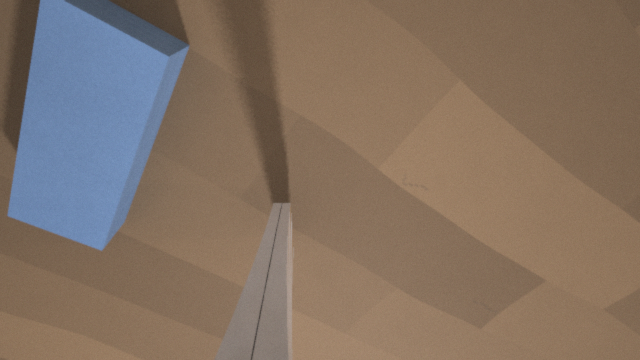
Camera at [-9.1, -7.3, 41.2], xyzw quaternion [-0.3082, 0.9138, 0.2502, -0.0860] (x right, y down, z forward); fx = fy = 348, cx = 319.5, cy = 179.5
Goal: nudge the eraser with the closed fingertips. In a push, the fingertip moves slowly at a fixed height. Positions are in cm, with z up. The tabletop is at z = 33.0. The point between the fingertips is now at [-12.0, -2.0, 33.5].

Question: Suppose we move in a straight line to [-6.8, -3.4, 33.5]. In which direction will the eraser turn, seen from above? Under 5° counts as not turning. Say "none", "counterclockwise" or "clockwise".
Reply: counterclockwise

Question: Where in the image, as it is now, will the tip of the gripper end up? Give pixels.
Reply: [123, 66]
